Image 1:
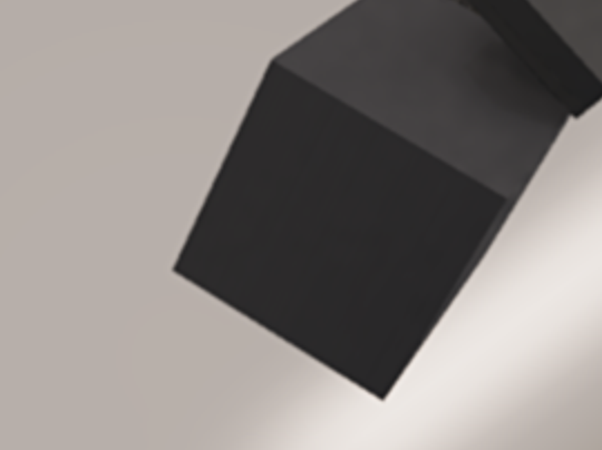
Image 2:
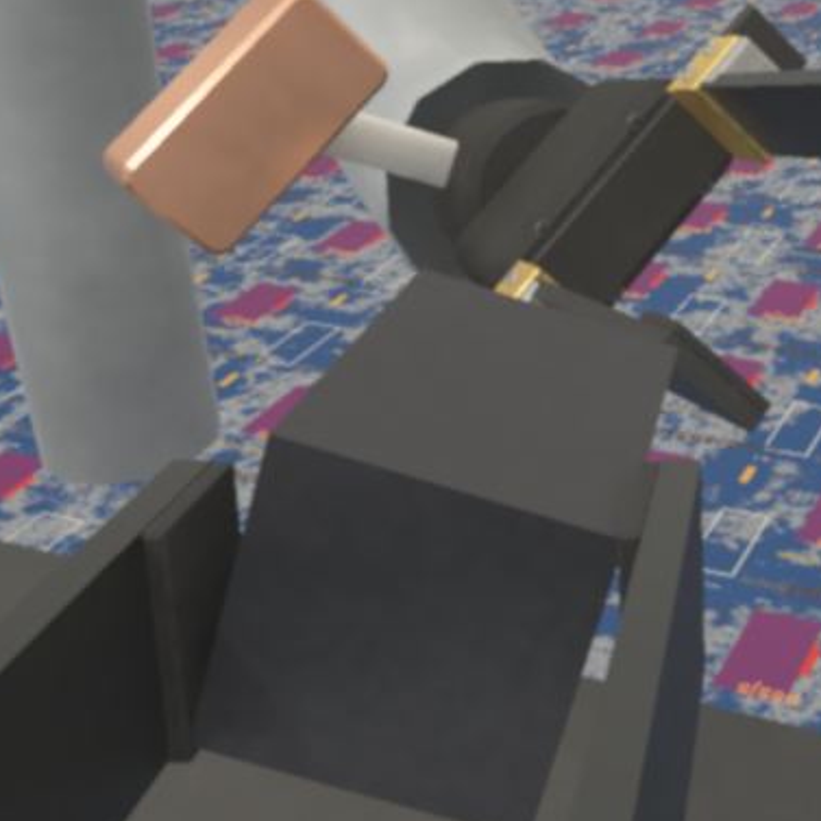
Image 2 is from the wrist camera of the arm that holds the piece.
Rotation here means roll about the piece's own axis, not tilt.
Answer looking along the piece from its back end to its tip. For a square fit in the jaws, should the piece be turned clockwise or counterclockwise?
counterclockwise

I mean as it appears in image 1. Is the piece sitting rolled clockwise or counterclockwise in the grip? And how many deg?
counterclockwise, 18.4 degrees

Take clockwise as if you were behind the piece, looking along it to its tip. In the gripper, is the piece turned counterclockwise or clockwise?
clockwise

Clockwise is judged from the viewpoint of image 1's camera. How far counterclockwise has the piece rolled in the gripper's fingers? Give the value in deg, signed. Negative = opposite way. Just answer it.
18.4
